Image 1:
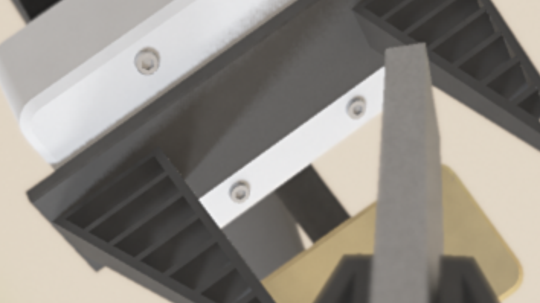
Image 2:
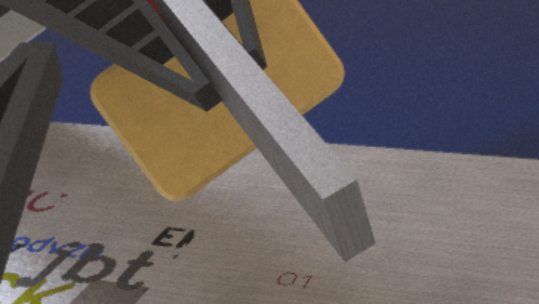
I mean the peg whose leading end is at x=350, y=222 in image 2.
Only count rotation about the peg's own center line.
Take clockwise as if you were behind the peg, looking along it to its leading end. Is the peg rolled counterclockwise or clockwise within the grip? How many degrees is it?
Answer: 10 degrees counterclockwise
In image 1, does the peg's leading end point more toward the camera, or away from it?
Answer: Away
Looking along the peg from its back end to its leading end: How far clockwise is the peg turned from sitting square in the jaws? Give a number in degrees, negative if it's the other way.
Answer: -10
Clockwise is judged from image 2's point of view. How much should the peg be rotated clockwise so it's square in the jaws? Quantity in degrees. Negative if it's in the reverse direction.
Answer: -10
